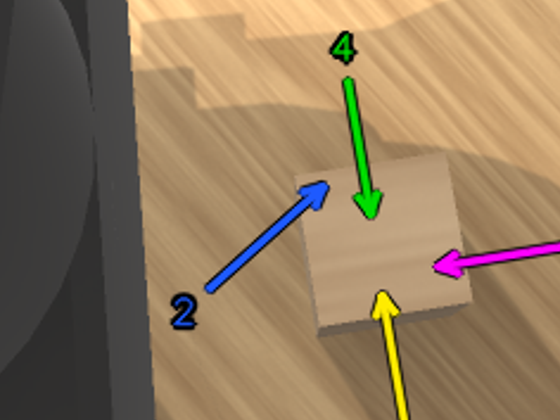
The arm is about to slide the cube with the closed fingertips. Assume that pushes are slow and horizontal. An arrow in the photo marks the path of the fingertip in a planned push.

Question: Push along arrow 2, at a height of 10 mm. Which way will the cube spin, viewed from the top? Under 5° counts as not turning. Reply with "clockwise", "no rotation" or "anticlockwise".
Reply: clockwise
